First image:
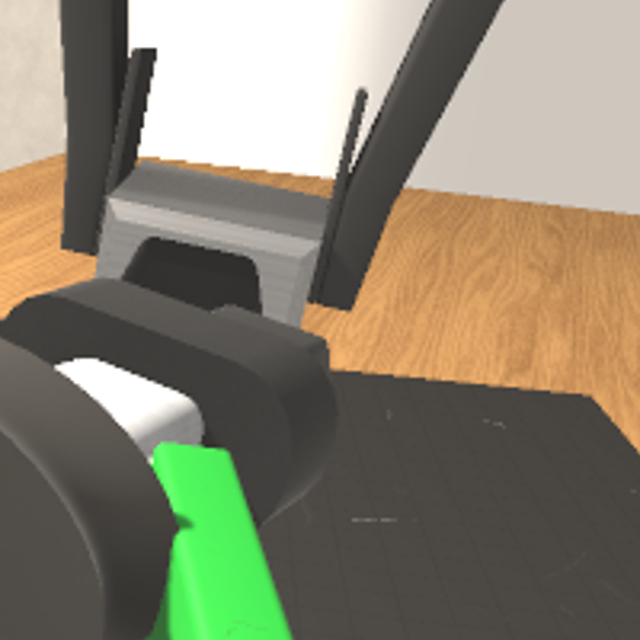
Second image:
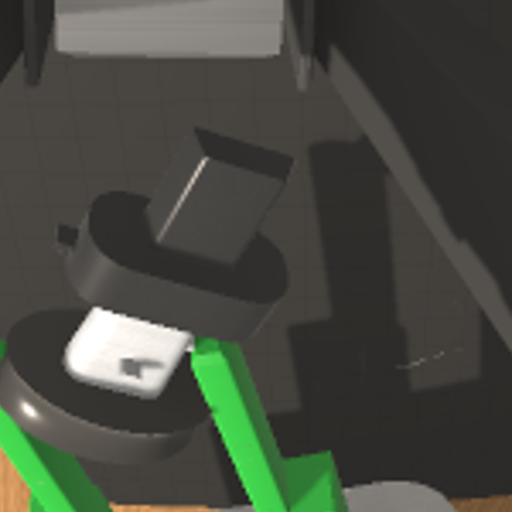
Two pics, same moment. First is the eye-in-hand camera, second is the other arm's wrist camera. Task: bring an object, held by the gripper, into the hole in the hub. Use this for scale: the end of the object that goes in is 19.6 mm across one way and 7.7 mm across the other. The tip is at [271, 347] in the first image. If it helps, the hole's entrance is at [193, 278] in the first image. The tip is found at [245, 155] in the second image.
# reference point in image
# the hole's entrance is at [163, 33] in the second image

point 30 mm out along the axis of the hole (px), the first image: [161, 341]
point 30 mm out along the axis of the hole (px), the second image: [162, 180]
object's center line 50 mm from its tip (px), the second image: [136, 335]
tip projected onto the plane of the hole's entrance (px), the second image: [253, 35]
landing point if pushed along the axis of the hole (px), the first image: [285, 295]
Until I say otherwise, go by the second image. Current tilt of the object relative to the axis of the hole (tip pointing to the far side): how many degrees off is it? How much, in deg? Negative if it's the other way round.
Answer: 1
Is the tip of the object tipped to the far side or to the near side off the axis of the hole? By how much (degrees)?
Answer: far side, 1°
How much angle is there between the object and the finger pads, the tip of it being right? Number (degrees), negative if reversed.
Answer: 37
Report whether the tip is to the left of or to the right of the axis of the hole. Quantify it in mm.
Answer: right, 13.7 mm
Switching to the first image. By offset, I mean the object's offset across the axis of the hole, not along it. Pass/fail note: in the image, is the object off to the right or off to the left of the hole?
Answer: Off to the right
